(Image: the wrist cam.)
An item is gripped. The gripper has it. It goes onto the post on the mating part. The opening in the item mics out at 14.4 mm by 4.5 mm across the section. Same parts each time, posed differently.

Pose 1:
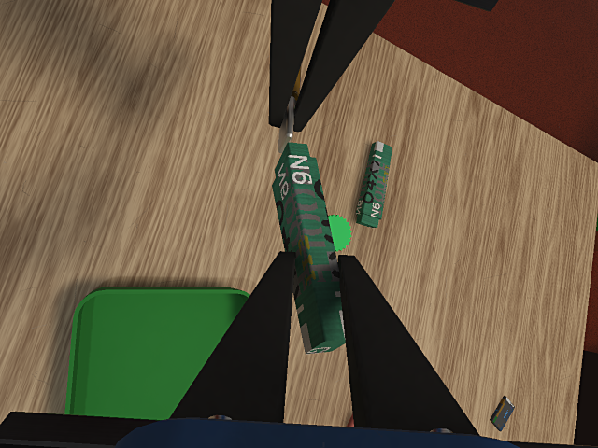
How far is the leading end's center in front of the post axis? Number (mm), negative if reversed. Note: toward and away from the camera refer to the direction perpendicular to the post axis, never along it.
7.3
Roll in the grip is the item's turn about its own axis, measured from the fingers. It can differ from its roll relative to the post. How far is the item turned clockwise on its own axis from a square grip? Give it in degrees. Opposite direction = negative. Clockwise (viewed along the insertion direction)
18.9
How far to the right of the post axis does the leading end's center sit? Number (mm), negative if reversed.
2.6

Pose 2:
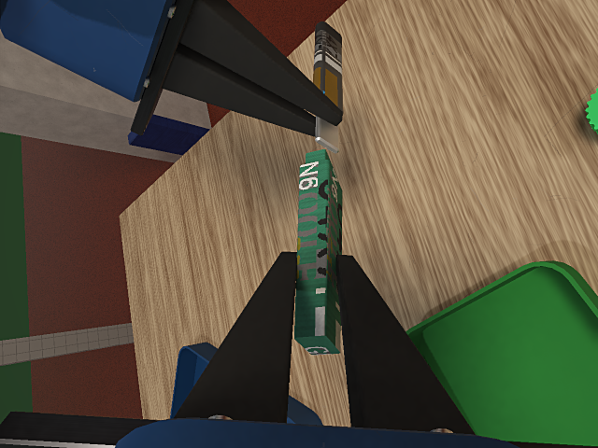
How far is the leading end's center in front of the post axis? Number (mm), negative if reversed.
1.8
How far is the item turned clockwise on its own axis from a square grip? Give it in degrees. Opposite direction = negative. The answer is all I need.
-21.9
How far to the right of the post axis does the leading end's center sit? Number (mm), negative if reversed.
-2.1

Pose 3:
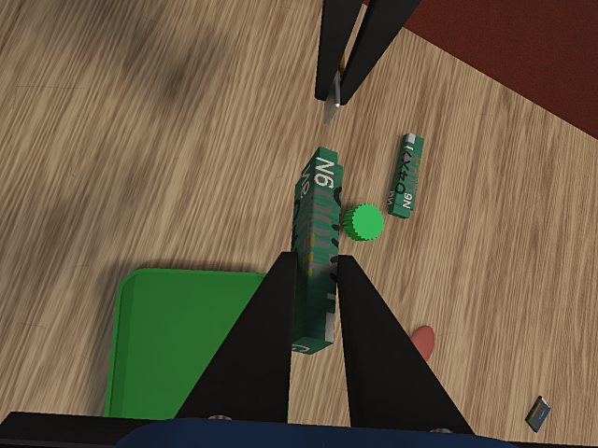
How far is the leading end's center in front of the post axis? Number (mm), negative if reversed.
-2.0
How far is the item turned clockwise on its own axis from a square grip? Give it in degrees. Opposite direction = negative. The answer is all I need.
21.8
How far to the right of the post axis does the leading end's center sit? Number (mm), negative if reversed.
-4.8

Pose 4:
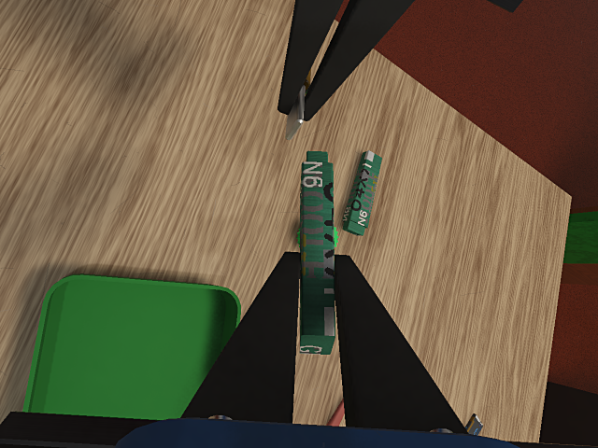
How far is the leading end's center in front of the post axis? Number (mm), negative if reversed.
-5.8
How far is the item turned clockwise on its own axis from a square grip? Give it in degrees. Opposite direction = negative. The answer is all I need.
0.0
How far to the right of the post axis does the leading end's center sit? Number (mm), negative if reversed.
10.6

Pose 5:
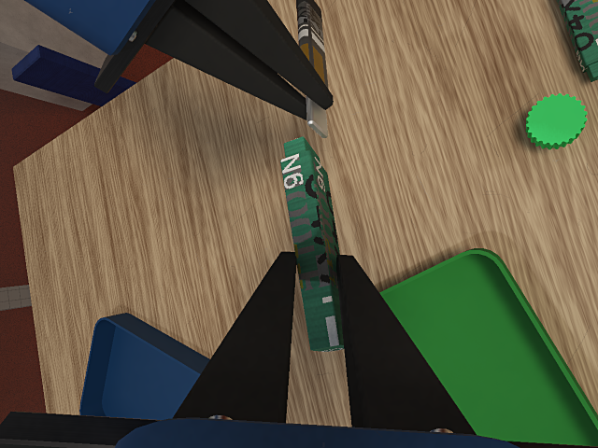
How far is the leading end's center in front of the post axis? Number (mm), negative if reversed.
7.5
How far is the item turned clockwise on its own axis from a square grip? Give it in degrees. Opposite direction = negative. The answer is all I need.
-23.9
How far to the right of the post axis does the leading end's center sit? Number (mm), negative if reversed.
-7.3

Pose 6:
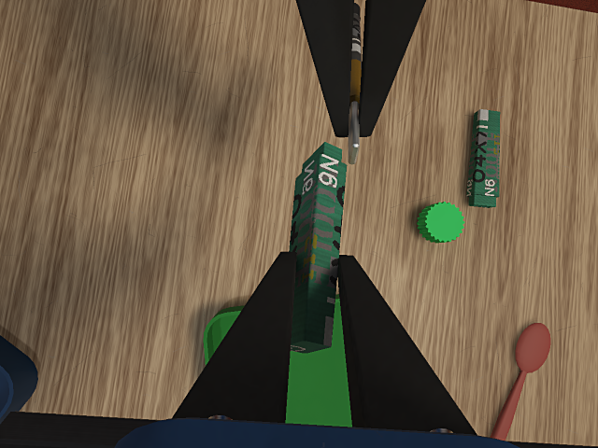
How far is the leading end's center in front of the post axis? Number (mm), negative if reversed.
3.0
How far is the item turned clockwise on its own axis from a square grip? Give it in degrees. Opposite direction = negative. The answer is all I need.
27.3
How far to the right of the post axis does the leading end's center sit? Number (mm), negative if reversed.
-13.6

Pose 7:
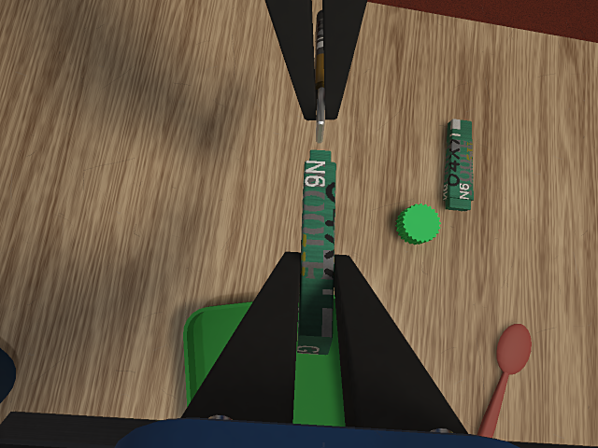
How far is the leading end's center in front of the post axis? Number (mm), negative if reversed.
0.0
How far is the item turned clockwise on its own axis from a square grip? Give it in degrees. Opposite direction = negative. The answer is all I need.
0.0
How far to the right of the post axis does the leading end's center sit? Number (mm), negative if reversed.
0.0

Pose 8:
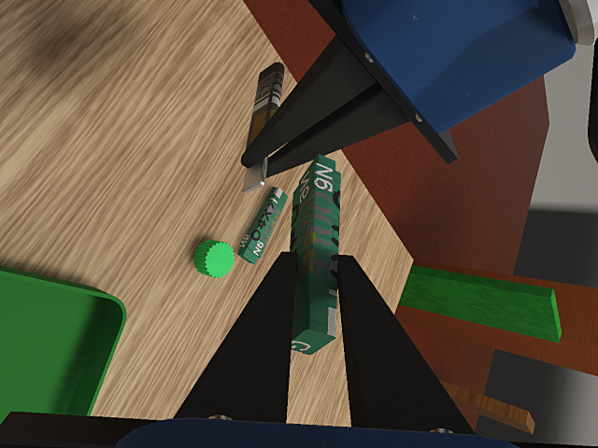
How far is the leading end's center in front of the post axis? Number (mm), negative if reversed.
19.0
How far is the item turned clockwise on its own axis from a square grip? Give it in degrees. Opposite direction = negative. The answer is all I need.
24.1
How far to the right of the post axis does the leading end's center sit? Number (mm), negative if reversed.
28.3
